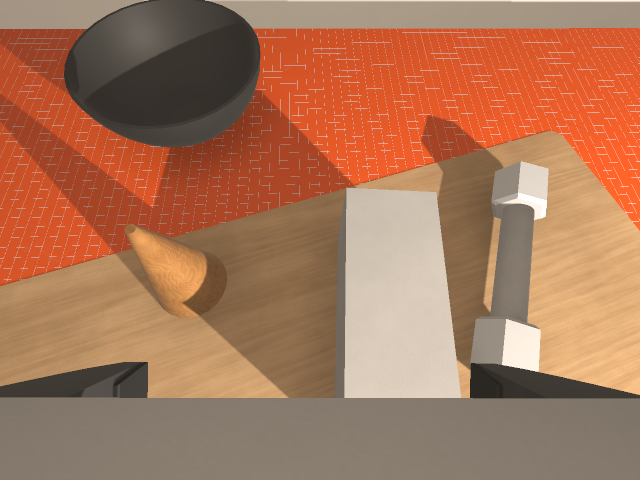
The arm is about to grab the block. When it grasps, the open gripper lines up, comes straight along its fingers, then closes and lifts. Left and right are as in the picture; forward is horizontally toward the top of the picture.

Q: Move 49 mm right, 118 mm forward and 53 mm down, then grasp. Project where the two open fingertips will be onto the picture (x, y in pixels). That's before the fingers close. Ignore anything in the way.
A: (310, 173) and (475, 176)

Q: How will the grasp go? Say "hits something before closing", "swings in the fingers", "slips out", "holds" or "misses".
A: misses

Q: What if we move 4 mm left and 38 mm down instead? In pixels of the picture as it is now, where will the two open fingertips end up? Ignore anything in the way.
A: (180, 383) and (421, 383)

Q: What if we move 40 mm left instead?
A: (17, 382) and (344, 382)

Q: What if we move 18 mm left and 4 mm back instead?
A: (85, 395) and (414, 396)

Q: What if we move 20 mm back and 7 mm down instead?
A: (145, 453) and (471, 452)
